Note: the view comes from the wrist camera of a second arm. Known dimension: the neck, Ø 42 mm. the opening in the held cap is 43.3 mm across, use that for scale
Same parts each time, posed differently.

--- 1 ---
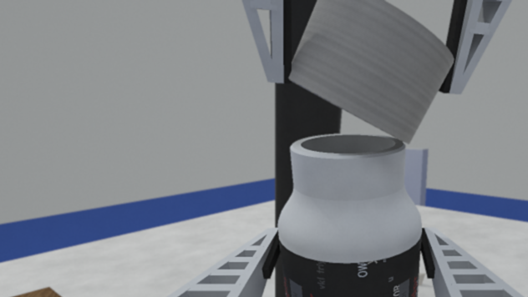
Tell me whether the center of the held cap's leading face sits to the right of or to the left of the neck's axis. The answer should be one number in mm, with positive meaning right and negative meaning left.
1

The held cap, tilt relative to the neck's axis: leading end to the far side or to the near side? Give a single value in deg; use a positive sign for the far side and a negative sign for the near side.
-6

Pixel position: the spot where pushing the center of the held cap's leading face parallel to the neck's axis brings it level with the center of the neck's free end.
x=350, y=145

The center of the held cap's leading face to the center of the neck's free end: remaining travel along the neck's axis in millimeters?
11 mm

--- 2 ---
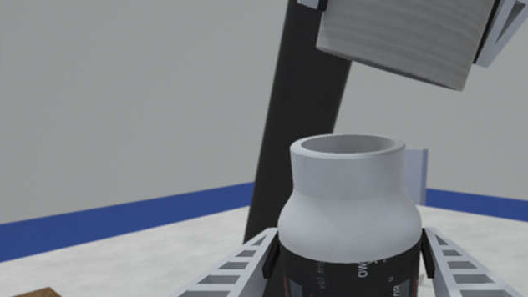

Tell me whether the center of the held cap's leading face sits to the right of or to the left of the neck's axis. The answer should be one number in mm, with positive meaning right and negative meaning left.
14

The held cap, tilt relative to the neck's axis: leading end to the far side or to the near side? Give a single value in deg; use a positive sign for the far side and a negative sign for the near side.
-2

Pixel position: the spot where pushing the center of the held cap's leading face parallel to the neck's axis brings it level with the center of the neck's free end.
x=388, y=149

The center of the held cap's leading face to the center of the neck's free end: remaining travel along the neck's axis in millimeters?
24 mm

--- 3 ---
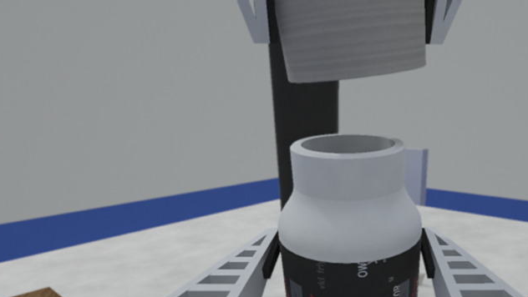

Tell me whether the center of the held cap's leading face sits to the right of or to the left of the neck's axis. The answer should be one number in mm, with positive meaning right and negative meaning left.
4

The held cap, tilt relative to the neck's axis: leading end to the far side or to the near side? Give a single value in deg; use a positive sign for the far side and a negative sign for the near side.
2

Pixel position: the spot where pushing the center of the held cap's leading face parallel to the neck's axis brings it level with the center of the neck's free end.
x=357, y=142

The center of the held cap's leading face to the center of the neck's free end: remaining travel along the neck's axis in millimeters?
23 mm

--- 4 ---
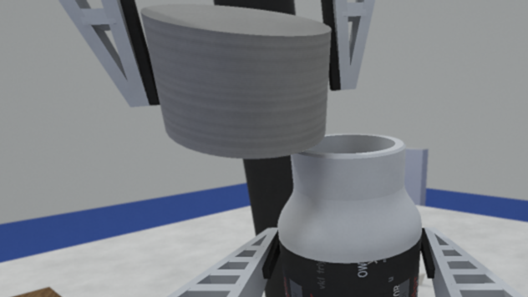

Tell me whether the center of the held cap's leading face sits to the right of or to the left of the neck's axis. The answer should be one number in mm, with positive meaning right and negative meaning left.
-32

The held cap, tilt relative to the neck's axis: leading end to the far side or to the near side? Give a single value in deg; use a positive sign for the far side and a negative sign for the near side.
12

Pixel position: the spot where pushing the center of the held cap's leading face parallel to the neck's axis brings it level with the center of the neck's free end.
x=253, y=155

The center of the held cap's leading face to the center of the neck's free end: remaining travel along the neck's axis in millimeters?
9 mm
